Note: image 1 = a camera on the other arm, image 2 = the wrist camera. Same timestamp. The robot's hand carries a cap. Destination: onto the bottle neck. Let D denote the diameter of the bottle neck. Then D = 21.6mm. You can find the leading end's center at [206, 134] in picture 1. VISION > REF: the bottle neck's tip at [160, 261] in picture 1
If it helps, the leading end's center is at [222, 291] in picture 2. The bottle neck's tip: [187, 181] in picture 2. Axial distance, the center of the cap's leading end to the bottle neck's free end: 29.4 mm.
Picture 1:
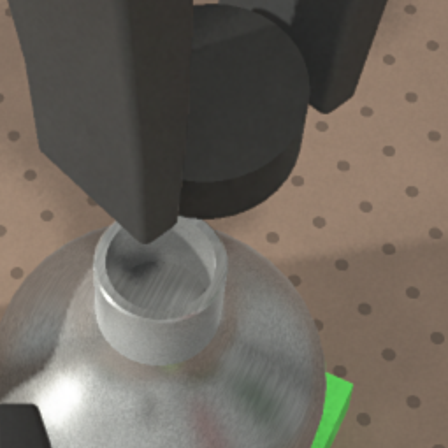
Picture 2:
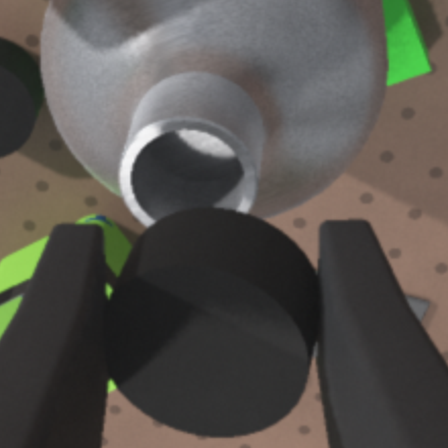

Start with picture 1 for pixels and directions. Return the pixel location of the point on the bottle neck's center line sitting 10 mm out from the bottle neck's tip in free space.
[161, 231]
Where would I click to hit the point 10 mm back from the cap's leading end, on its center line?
[206, 101]
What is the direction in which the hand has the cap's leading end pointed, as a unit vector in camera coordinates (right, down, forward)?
[0.18, 0.33, 0.93]
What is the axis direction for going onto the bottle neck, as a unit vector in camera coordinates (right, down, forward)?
[0.12, 0.45, 0.89]
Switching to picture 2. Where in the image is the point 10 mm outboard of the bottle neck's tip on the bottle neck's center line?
[180, 214]
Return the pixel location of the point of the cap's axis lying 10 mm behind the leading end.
[206, 339]
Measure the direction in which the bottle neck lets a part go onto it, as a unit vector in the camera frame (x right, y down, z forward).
[0.10, -0.42, 0.90]
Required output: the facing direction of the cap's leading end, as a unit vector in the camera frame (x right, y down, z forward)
[0.22, -0.47, 0.85]
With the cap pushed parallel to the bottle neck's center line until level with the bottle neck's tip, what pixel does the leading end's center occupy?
[237, 184]
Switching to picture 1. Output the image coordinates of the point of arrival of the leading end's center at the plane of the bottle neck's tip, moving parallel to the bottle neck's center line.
[196, 235]
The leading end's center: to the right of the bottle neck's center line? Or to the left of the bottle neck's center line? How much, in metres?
right, 0.005 m
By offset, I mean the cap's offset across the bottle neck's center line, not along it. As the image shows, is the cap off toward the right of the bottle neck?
Yes
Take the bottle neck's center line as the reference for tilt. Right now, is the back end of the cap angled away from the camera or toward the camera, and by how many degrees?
Toward the camera, 7.7 degrees
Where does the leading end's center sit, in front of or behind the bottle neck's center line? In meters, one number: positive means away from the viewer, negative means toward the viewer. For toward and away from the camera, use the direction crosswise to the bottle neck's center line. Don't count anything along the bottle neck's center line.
0.005
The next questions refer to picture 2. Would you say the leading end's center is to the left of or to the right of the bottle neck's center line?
right
